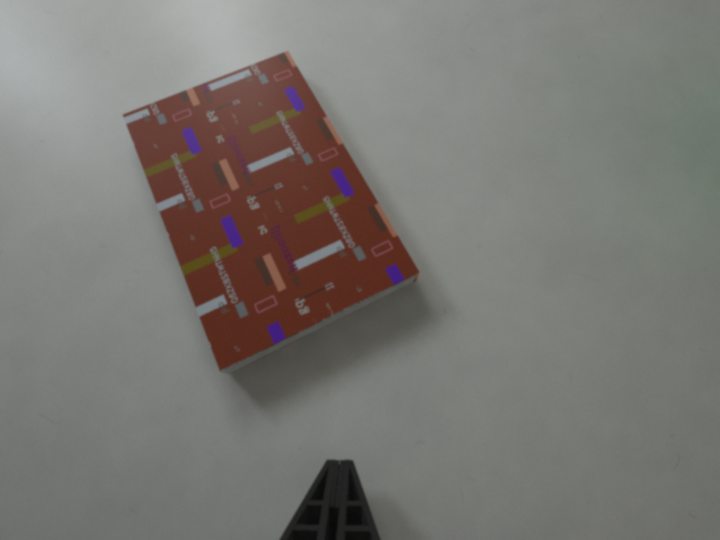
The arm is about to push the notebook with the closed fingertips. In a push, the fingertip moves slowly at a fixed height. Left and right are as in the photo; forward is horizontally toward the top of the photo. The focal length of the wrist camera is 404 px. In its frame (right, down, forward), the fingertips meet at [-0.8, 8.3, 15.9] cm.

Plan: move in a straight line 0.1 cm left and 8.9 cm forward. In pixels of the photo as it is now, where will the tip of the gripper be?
[341, 267]

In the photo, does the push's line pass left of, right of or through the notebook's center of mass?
Right of it

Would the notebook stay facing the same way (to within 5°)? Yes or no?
No

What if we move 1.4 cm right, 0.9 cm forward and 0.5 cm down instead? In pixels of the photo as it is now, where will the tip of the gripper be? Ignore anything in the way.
[375, 454]

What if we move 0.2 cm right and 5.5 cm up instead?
[336, 510]
